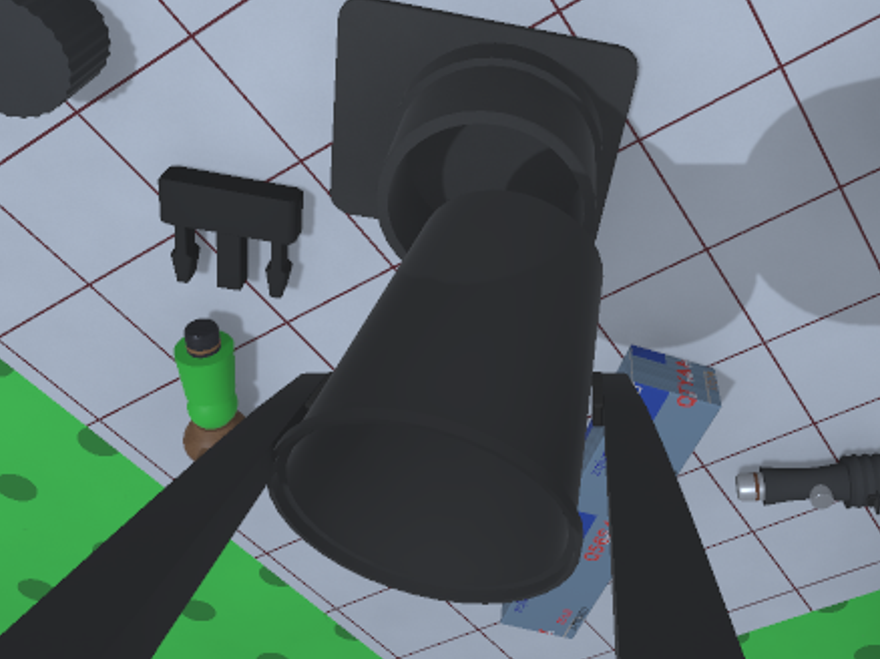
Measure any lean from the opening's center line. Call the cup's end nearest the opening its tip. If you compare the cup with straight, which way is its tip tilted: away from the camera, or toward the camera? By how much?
Toward the camera, 9 degrees
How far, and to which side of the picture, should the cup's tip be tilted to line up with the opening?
8° to the left
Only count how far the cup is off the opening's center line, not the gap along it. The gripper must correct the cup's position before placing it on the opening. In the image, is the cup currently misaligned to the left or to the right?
To the right
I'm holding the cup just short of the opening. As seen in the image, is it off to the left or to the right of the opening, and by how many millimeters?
To the right, 7.3 mm
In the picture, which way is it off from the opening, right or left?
right
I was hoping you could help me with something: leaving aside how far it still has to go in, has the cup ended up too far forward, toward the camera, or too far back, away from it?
back
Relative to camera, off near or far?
Far
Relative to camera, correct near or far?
Near
